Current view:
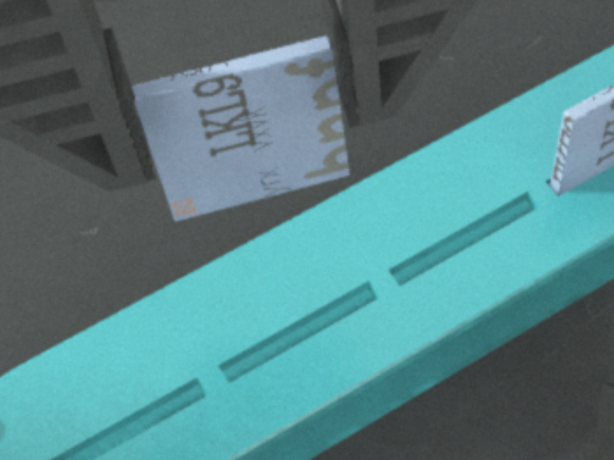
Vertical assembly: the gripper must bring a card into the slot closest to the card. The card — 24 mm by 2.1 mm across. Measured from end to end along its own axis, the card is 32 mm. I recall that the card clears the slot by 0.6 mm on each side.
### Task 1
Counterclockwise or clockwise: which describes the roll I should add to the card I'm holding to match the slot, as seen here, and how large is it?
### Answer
Counterclockwise, 17.6°.
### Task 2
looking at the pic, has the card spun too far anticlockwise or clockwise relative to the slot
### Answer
clockwise
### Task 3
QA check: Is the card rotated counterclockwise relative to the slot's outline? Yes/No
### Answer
No
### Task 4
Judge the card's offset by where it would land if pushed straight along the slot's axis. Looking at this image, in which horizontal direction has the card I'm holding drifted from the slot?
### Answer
To the left.
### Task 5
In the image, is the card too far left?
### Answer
Yes
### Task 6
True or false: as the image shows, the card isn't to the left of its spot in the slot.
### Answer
False
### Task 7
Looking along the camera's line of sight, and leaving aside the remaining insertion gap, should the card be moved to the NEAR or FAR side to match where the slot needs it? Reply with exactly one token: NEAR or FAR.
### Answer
NEAR
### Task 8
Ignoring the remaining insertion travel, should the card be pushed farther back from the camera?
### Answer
No.
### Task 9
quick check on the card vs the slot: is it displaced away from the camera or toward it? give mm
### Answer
away from the camera, 8.9 mm
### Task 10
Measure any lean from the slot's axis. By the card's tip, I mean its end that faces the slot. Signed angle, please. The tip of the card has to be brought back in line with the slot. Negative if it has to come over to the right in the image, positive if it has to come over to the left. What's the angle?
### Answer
4.2°
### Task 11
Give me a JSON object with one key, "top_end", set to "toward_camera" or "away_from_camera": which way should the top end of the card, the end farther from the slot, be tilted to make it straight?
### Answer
{"top_end": "away_from_camera"}
